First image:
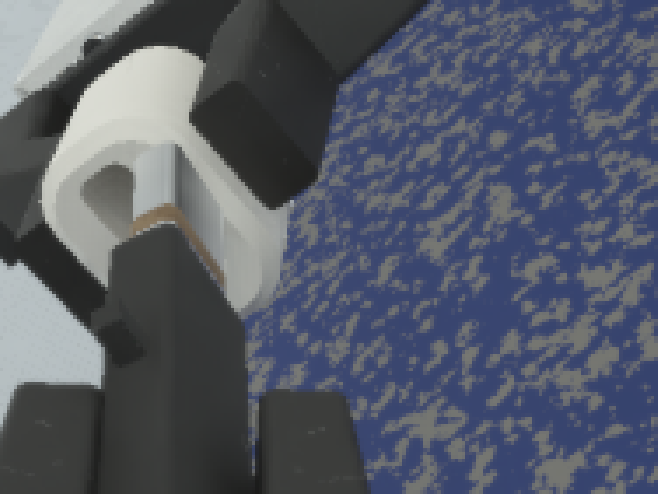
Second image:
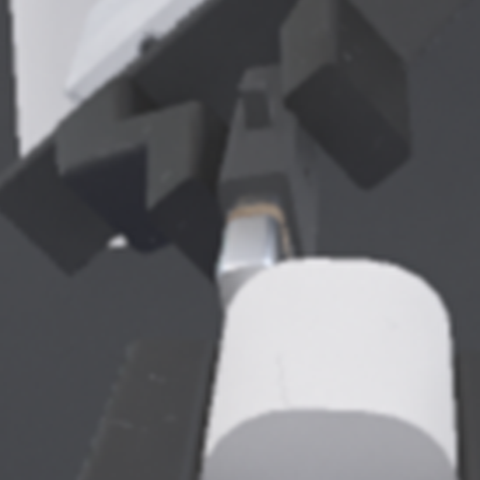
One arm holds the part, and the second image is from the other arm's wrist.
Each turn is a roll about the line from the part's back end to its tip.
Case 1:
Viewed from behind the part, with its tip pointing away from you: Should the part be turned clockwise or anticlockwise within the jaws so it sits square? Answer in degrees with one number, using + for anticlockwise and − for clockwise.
-31.2
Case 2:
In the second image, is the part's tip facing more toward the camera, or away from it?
toward
